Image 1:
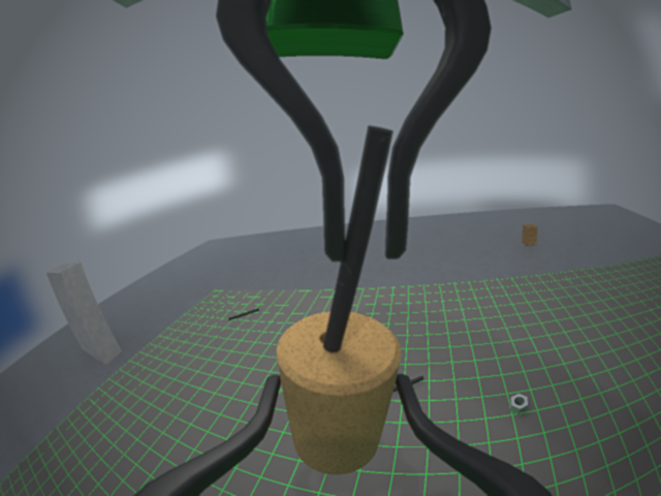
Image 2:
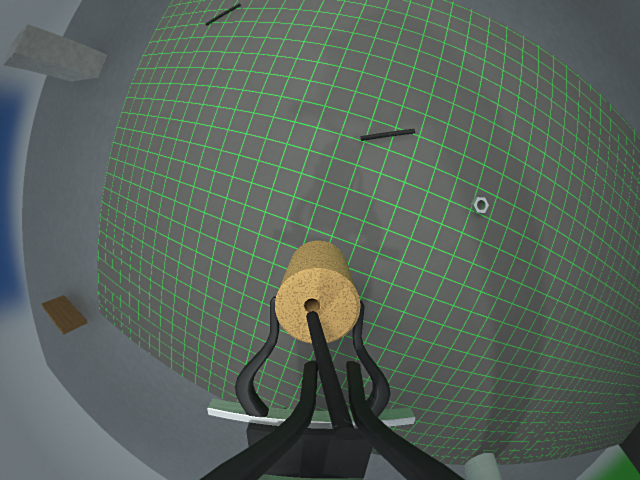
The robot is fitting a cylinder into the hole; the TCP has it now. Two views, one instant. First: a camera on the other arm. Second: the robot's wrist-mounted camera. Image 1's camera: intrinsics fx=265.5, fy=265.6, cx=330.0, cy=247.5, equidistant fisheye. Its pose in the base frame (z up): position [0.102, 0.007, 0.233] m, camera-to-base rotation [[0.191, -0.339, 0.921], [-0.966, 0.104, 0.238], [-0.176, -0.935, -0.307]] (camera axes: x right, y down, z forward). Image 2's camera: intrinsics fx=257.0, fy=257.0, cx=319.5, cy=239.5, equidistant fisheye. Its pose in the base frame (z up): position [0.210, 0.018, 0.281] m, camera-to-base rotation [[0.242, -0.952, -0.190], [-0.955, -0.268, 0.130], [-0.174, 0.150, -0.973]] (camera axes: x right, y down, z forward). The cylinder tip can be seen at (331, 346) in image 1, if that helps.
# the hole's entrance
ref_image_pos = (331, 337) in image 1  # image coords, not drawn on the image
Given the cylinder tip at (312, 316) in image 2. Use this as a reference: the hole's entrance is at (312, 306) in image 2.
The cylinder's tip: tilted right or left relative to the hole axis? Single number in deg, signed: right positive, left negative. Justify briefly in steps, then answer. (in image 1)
Tip at (331, 346)
50 mm back along its center line: (373, 162)
If it were straight, that would be at (332, 157)
The difference has a component of 40.4 px right
At about 4.82 px/mm, that's 40.4 / 4.82 = 8.4 mm
Its tail end leans asin(8.4 / 50) = 10° that way, so its tip points left
Answer: -10

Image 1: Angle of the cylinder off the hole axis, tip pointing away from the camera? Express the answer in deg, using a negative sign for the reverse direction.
4

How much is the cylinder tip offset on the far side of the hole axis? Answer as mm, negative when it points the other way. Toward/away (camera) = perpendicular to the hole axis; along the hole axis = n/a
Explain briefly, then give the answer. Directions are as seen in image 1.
Image 1: tip at (331, 346), hole at (331, 337)
Image 2: tip at (312, 316), hole at (312, 306)
Let g be the gap along the axis, d the offset away from image 1's camera, and s the offset to the right in image 1
s ≈ 0.2 mm
In image 1 it looks -2.5 mm out along the axis: 0.77 g + 0.64 d = -2.5
In image 2 it looks 4.4 mm out along the axis: 0.44 g - 0.9 d - 0.01 s = 4.4
Solving: g = 0.6 mm, d = -4.6 mm
Answer: -4.6
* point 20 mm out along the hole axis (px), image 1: (331, 278)
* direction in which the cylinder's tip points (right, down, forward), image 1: [-0.17, 0.90, 0.40]
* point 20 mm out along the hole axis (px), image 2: (310, 330)
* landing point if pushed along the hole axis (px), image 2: (312, 315)
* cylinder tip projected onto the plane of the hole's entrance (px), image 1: (331, 348)

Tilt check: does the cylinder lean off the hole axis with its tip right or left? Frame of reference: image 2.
left

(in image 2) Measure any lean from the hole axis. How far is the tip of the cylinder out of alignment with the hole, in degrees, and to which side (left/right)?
10 degrees, left

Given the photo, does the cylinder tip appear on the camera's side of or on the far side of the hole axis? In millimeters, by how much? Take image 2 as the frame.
4.6 mm to the far side
